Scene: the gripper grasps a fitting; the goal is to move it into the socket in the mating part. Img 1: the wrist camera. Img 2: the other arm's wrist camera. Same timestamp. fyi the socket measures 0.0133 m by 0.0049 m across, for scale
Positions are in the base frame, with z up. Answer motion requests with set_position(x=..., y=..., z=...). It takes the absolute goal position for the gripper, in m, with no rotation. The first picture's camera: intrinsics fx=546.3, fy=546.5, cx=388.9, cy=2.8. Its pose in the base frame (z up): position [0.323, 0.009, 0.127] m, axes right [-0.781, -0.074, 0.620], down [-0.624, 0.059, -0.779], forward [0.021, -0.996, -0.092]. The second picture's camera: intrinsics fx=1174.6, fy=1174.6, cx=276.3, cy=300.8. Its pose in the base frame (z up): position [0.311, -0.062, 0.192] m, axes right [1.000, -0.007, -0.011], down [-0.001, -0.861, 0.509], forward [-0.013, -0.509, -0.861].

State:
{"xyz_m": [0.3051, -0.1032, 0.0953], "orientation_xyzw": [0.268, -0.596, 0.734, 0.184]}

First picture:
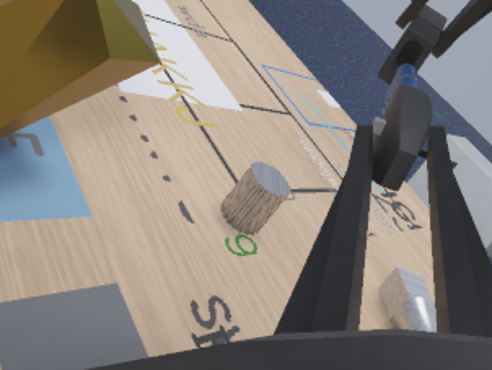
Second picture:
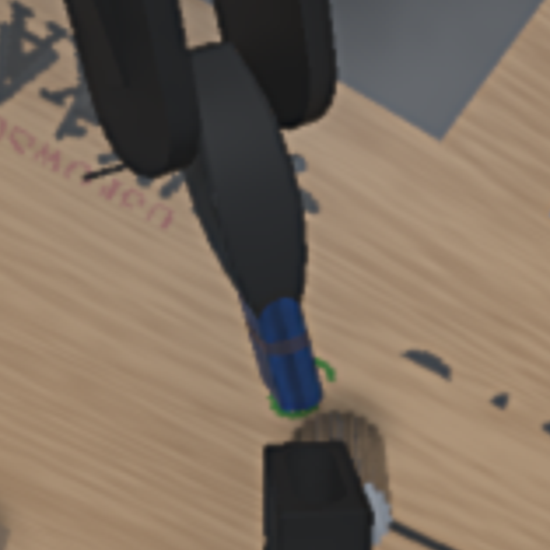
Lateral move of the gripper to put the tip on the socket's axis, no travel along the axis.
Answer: set_position(x=0.3072, y=-0.1026, z=0.0974)
